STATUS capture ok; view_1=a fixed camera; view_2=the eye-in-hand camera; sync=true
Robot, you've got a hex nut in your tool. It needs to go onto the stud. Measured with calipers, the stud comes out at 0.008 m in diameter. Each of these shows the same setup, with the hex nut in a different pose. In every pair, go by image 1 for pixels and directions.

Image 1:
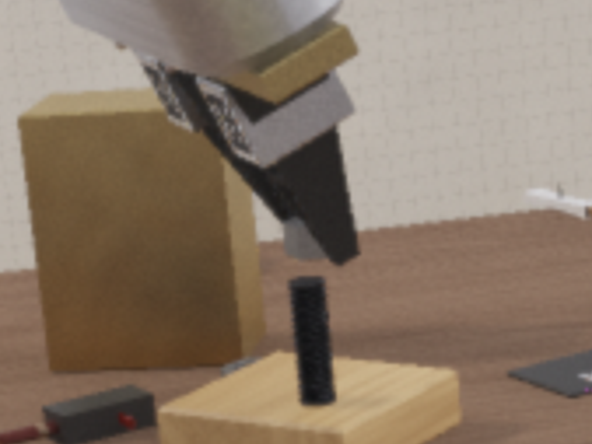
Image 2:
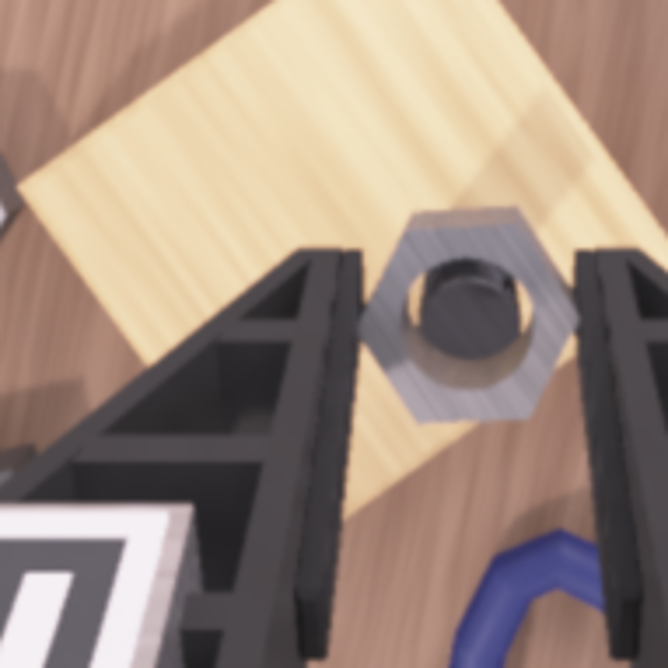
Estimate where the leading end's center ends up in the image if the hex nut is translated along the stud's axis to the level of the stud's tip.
(323, 277)

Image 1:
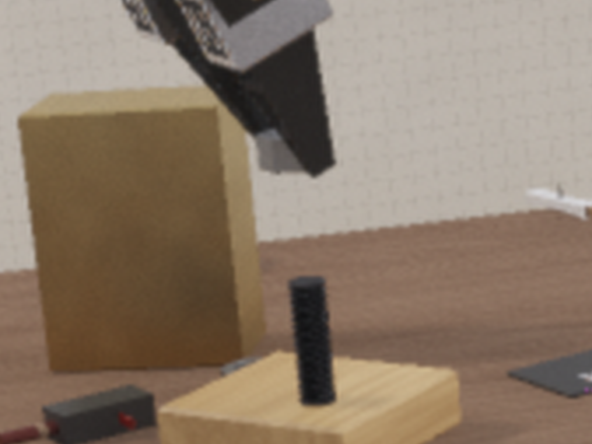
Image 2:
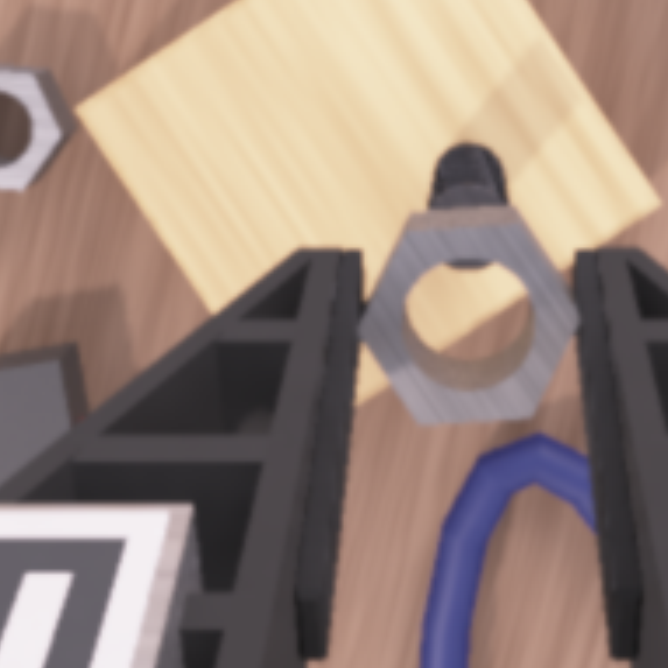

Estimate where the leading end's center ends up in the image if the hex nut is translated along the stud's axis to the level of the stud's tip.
(306, 280)

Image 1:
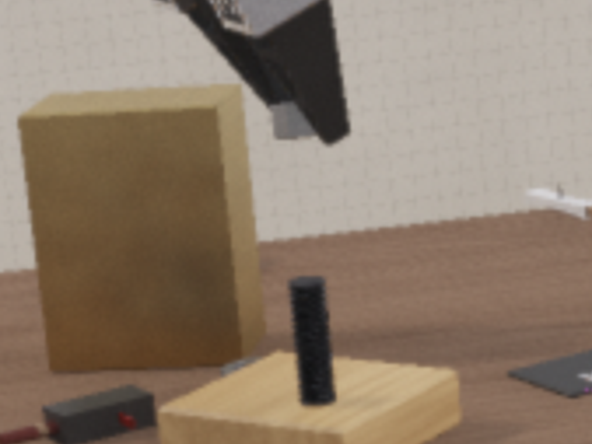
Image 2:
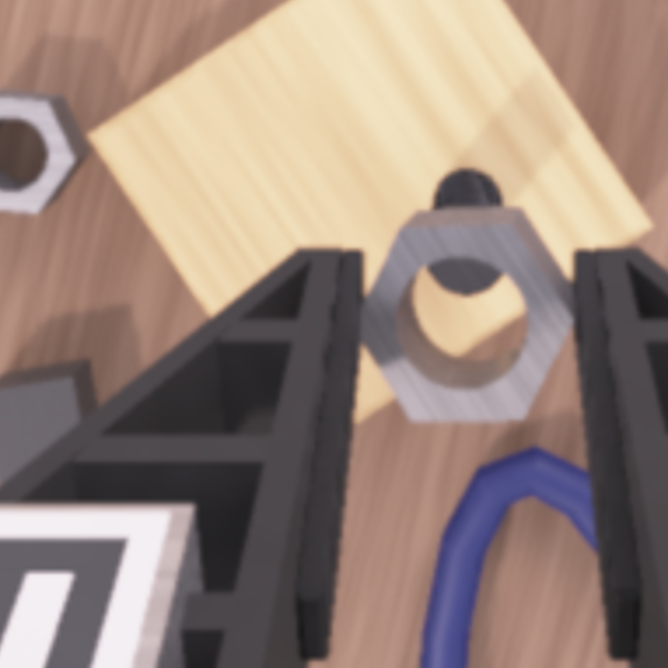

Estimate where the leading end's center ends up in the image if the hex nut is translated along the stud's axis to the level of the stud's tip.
(324, 277)

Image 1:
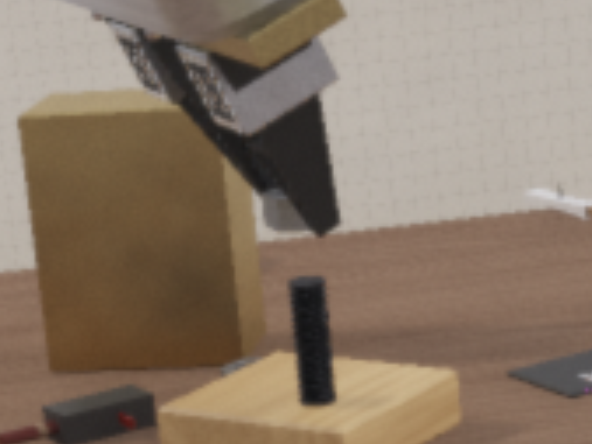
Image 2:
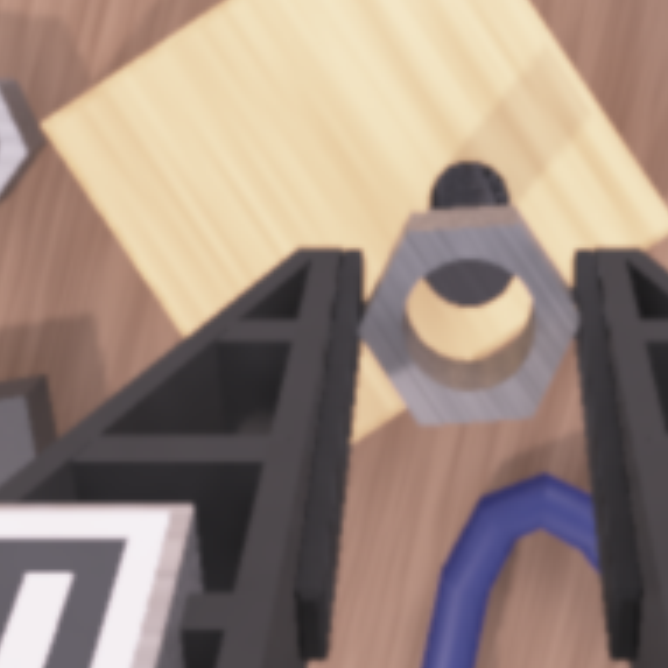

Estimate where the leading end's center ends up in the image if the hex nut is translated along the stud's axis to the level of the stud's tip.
(306, 280)
